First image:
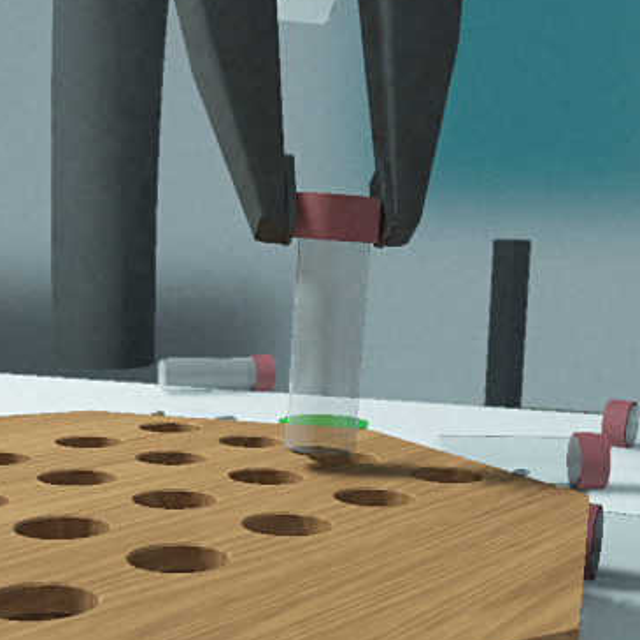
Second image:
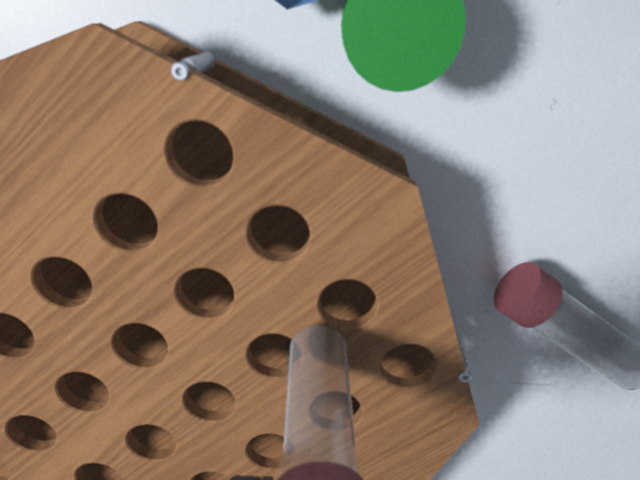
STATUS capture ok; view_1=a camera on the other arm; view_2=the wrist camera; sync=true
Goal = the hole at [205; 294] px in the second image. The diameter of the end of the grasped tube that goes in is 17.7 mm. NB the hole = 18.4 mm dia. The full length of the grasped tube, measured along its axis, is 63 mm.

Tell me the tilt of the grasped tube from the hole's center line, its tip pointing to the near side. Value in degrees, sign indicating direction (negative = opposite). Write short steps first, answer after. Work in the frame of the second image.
Tip at (318, 346)
30 mm back along its center line: (319, 417)
If it were straight, that would be at (314, 418)
The difference has a component of 1.3 px to the near side
At about 2.88 px/mm, that's 1.3 / 2.88 = 0.5 mm
Its tail end leans asin(0.5 / 30) = 1° that way, so its tip points to the far side
So: -1
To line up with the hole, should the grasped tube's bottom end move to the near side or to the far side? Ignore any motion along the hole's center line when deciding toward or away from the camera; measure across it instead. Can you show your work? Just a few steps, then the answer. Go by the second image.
The second image: tip at (318, 346), hole at (205, 294)
The first image: tip at (320, 451), hole at (173, 457)
Let g be the gap along the axis, d the offset away from the second image's camera, and s the offset to the right in the second image
s ≈ 38.5 mm
In the second image it looks 1.1 mm out along the axis: 0.57 g + 0.8 d - 0.18 s = 1.1
In the first image it looks 1.4 mm out along the axis: 0.98 g - 0.2 d - 0.03 s = 1.4
Solving: g = 4.1 mm, d = 7.1 mm
So: Near side
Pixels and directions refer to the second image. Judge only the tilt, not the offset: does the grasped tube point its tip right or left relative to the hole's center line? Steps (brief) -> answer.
Tip at (318, 346)
30 mm back along its center line: (319, 417)
If it were straight, that would be at (314, 418)
The difference has a component of 4.6 px right
At about 3.78 px/mm, that's 4.6 / 3.78 = 1.2 mm
Its tail end leans asin(1.2 / 30) = 2° that way, so its tip points left
So: Left
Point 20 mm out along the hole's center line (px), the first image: (173, 380)
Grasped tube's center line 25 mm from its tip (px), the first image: (326, 352)
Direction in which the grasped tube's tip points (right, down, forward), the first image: [-0.07, 0.98, 0.18]
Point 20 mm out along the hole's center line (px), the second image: (187, 332)
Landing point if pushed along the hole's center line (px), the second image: (318, 338)
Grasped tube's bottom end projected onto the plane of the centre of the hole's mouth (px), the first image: (319, 467)
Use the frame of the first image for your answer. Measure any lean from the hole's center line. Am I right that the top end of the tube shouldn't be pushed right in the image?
Yes
